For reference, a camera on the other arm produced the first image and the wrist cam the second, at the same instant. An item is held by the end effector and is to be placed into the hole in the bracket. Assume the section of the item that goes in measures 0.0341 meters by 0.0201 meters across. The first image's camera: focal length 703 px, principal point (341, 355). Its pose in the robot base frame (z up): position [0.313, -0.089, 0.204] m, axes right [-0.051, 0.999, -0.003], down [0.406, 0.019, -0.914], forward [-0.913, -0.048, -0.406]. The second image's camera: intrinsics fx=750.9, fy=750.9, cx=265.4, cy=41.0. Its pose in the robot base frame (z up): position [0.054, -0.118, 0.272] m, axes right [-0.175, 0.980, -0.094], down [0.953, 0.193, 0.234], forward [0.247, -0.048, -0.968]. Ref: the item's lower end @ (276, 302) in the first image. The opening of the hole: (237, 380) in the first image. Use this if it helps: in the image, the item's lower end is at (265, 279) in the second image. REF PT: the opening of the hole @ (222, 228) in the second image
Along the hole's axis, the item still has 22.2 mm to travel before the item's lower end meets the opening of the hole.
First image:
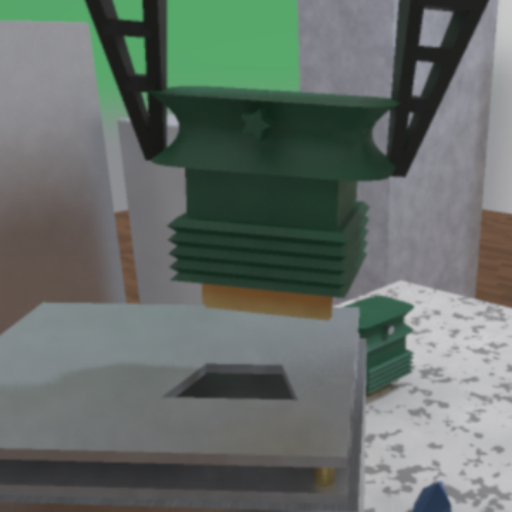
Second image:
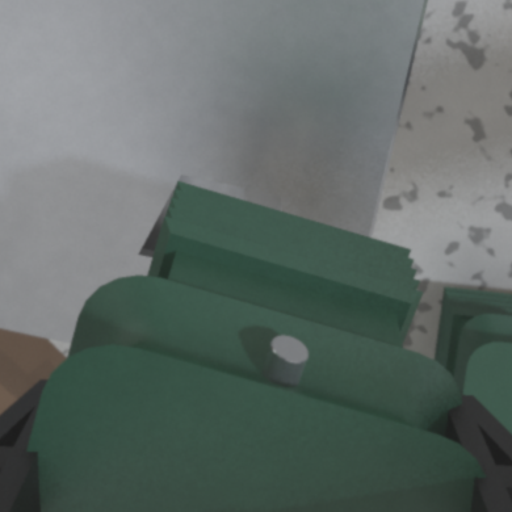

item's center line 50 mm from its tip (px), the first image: (278, 106)
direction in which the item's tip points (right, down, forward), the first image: [-0.05, 0.91, 0.41]
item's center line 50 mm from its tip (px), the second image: (248, 488)
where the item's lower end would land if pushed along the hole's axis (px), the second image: (274, 226)
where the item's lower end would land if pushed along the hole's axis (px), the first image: (279, 376)

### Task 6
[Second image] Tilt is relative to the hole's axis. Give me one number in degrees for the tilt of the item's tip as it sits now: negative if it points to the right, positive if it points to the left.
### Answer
+3°

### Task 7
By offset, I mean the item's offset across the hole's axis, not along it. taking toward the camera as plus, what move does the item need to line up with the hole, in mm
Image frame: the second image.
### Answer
-3.7 mm

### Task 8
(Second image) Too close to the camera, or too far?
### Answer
Too close.

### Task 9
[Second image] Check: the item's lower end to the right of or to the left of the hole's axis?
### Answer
right

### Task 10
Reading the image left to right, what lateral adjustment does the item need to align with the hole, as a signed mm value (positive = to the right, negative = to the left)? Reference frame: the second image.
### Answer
-11.2 mm

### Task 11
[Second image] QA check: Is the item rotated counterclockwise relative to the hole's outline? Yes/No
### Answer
No
